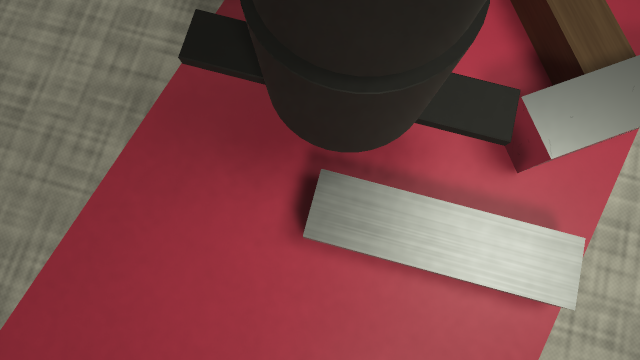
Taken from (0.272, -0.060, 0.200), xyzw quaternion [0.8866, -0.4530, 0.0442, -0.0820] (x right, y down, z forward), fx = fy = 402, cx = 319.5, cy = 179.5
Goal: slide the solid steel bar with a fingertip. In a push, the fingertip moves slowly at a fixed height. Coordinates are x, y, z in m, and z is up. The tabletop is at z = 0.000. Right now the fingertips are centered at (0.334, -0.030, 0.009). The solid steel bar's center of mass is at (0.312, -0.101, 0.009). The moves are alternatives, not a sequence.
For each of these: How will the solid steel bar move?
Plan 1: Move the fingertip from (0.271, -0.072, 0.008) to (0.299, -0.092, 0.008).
It slides, and turns clockwise by about 10° (seen from above).
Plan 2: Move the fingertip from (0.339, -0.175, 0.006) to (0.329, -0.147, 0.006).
It slides along with almost no turn.
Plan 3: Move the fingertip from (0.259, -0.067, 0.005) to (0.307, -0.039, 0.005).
It slides, and turns clockwise by about 30° (seen from above).
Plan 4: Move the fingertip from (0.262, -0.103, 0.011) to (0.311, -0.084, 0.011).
It slides, and turns clockwise by about 25° (seen from above).
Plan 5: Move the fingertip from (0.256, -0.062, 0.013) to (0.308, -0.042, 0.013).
It slides, and turns clockwise by about 30° (seen from above).
